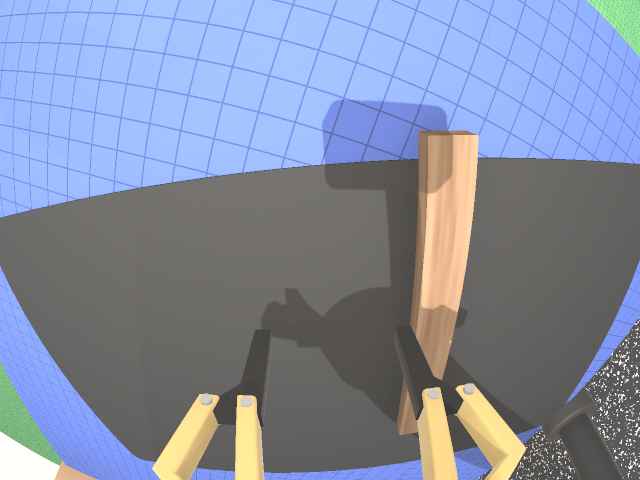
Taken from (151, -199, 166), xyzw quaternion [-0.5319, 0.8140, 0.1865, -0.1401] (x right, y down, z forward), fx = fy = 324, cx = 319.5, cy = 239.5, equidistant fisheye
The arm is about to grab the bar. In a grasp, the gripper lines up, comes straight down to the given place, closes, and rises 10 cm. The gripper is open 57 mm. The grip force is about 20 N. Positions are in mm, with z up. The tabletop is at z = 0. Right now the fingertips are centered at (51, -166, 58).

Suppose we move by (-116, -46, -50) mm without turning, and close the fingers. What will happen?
It's held firmly, and lifts cleanly.
